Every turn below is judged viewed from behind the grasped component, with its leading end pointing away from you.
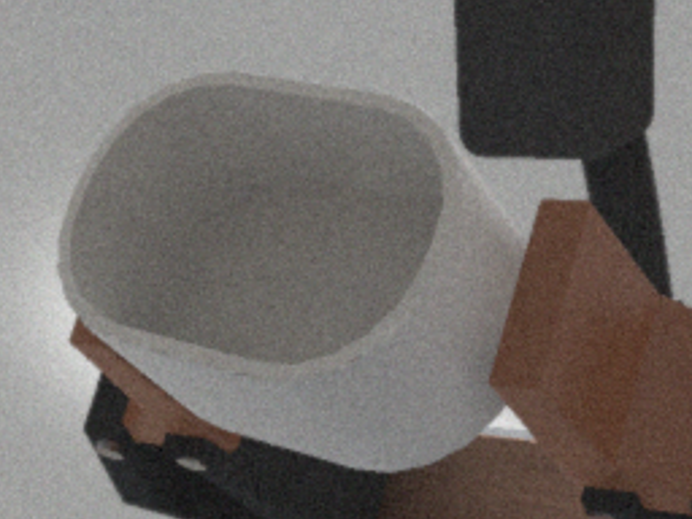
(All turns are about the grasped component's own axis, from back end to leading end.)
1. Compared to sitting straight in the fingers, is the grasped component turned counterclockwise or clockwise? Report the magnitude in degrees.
counterclockwise, 8.7 degrees

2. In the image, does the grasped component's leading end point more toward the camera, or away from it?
toward
